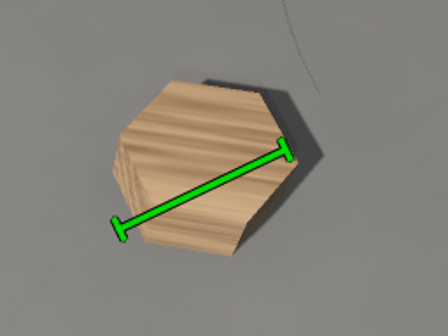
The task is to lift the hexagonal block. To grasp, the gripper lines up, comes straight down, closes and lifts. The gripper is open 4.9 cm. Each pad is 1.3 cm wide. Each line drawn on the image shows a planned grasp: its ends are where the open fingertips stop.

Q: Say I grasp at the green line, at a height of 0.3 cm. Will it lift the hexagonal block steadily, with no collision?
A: Yes
